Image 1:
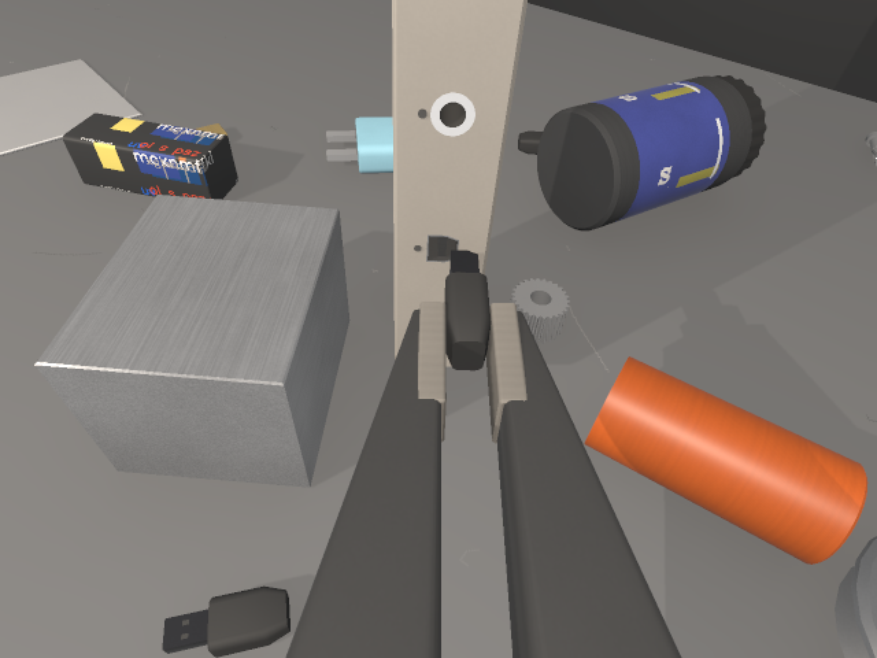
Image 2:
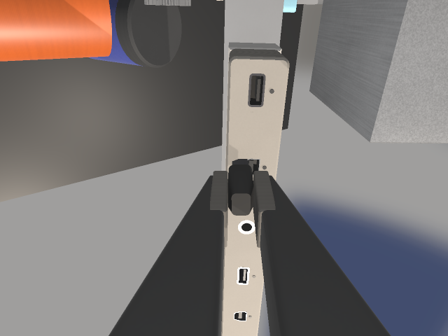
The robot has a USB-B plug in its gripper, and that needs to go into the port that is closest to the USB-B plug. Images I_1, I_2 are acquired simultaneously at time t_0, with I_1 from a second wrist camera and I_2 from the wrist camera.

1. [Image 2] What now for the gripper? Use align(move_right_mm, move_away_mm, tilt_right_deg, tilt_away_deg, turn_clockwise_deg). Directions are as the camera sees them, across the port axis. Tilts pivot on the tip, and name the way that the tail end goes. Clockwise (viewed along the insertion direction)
align(5.5, 2.4, 0, 0, 2)
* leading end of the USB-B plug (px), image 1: [463, 261]
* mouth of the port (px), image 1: [442, 249]
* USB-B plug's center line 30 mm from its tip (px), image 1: [467, 346]
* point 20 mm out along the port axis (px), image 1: [442, 301]
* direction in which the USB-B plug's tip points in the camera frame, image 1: [0.01, -0.74, 0.67]
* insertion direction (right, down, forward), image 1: [0.01, -0.74, 0.68]
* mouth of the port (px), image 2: [251, 167]
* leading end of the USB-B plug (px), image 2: [239, 166]
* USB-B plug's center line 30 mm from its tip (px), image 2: [240, 200]
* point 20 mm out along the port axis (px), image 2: [253, 187]
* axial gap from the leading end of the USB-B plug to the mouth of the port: 3 mm
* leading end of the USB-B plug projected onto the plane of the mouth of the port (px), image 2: [239, 163]
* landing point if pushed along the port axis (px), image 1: [463, 254]
